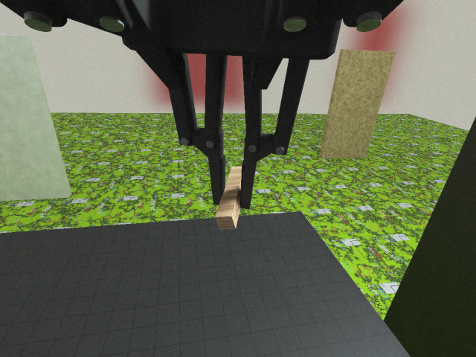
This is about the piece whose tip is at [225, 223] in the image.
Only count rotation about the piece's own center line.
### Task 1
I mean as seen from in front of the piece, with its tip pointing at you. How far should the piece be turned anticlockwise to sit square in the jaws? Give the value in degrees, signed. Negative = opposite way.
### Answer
-14.7
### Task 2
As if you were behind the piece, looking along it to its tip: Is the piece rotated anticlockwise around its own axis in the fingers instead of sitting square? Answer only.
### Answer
No
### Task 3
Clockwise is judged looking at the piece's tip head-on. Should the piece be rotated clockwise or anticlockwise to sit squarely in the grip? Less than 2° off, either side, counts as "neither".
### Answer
Clockwise
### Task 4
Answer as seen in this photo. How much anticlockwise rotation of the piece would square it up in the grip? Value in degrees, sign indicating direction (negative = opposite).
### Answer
-14.7
